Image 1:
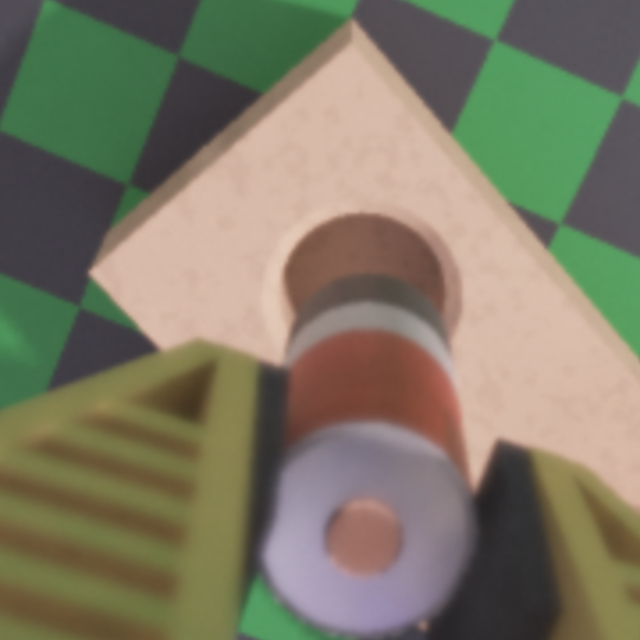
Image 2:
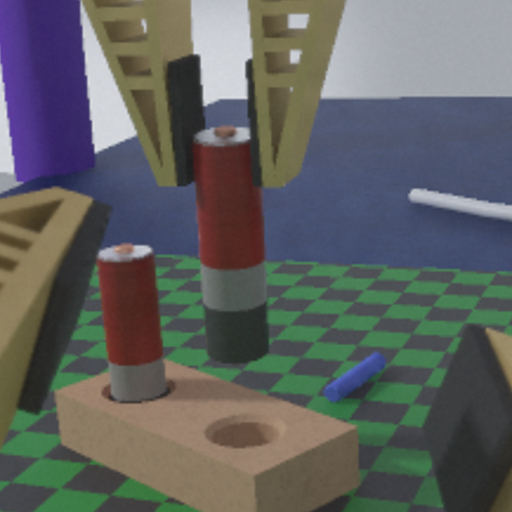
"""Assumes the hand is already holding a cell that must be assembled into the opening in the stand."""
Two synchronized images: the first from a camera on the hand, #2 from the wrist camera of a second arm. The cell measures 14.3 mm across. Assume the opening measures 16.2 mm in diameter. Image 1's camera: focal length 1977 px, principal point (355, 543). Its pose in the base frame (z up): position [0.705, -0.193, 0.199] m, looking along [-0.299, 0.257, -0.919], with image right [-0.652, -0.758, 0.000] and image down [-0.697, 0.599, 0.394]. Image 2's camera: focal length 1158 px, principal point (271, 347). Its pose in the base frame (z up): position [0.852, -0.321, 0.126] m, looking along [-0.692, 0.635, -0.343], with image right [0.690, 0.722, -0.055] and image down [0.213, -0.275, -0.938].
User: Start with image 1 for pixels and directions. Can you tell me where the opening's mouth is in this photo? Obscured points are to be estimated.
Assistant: (362, 299)
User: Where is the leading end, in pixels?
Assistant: (368, 353)
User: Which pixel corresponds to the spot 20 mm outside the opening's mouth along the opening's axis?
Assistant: (363, 363)
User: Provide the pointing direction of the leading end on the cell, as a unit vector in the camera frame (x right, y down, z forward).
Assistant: [0.01, -0.32, 0.95]
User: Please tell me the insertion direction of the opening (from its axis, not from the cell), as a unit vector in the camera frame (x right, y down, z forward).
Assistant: [0.00, -0.39, 0.92]
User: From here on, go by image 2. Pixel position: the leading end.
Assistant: (238, 351)
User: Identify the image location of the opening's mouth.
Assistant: (245, 430)
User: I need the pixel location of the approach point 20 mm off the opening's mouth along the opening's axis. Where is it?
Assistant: (239, 350)
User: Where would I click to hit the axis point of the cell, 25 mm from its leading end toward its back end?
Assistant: (232, 247)
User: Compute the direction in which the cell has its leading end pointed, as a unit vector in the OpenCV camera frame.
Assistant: [0.04, 0.91, 0.42]
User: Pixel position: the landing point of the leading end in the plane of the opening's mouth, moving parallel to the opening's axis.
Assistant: (243, 431)
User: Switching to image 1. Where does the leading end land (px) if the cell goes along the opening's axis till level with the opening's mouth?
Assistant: (367, 290)
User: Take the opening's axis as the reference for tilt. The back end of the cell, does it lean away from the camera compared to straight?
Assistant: No
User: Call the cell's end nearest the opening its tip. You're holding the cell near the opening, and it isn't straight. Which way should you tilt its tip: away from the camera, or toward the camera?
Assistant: toward
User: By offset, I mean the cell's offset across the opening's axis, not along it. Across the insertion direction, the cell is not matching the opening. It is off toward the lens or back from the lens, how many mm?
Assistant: Toward the lens, 0.9 mm.
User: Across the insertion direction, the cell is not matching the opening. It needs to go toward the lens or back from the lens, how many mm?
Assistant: Back from the lens, 0.9 mm.
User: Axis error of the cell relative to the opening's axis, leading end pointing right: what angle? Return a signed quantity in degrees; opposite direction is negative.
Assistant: 0.6
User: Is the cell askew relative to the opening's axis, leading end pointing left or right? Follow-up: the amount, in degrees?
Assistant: 0.6° right
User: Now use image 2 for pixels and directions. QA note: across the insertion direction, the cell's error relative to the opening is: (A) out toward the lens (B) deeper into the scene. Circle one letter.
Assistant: A
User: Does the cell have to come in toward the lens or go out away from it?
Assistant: out
